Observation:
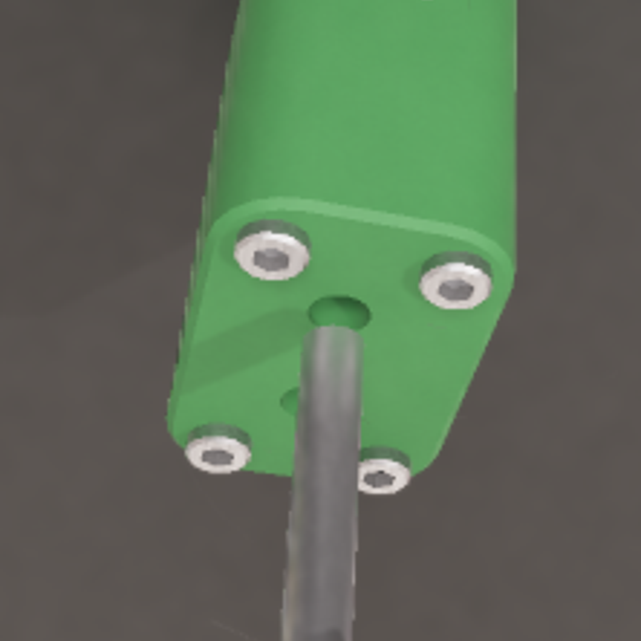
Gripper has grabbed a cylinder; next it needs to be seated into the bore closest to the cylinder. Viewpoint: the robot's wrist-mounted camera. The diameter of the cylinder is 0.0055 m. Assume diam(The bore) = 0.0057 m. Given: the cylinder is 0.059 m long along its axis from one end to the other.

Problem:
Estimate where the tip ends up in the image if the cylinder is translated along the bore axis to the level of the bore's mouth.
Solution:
[336, 307]
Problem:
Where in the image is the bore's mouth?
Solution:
[339, 314]
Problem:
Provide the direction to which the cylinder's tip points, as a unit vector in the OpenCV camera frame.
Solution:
[-0.06, -0.74, 0.67]
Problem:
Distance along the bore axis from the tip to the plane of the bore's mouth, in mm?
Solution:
4.0 mm
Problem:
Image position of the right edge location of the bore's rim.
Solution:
[371, 316]
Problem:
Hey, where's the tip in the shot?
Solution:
[333, 343]
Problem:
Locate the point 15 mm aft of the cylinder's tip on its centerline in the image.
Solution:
[324, 494]
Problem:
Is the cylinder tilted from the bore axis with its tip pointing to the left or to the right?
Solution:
Left
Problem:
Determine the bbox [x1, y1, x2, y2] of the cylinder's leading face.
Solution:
[301, 325, 364, 361]
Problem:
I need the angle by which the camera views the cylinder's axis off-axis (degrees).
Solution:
55
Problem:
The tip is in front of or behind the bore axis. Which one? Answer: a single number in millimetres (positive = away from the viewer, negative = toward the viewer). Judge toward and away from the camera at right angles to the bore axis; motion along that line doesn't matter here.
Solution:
-1.0
